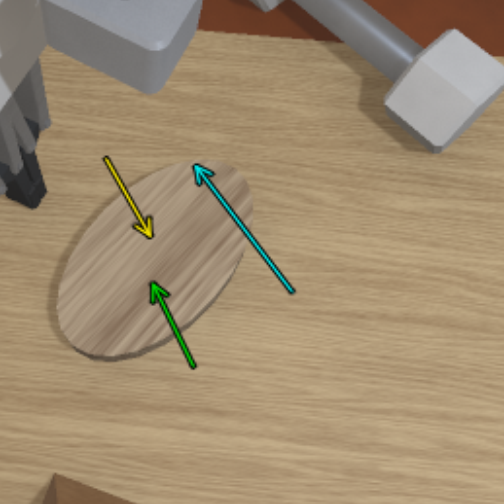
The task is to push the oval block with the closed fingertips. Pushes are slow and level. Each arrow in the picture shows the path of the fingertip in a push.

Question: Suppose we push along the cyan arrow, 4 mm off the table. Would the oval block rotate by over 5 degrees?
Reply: Yes
